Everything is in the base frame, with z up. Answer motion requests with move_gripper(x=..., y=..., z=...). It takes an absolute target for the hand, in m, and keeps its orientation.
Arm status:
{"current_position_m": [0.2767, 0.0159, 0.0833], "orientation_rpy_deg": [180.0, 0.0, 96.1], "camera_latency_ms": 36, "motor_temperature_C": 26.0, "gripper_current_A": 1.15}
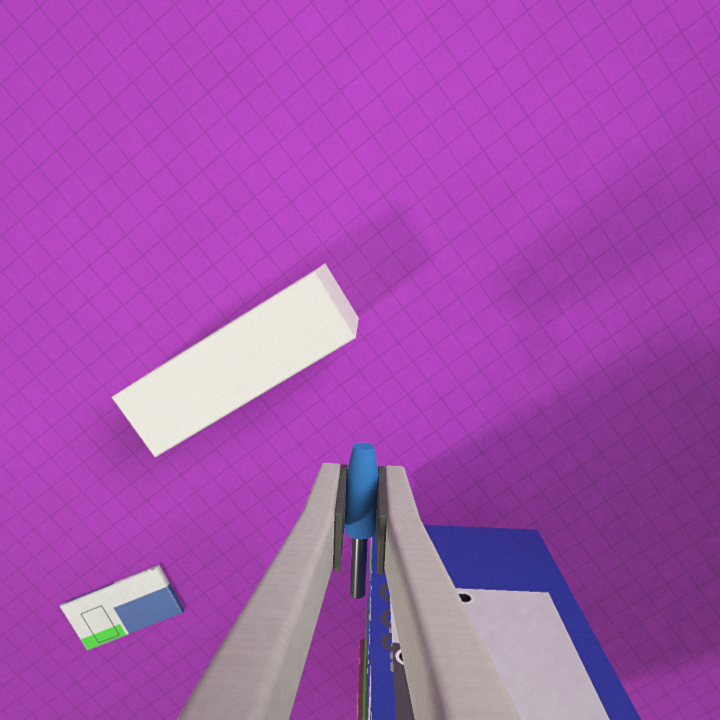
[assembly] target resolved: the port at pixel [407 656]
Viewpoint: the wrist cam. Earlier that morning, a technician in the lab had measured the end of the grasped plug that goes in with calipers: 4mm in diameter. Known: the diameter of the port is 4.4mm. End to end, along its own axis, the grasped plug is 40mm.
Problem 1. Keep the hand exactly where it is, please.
move_gripper(x=0.2767, y=0.0159, z=0.0833)
